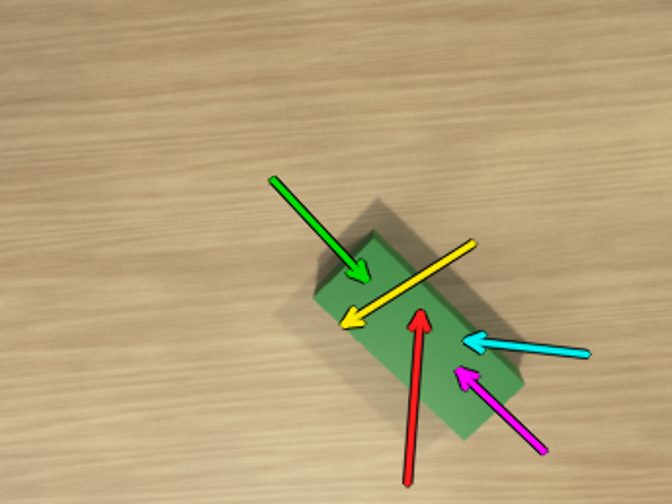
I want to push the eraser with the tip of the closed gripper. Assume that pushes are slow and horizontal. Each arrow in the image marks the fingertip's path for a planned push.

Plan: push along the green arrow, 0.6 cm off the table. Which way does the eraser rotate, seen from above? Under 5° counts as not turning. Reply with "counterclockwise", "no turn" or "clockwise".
no turn
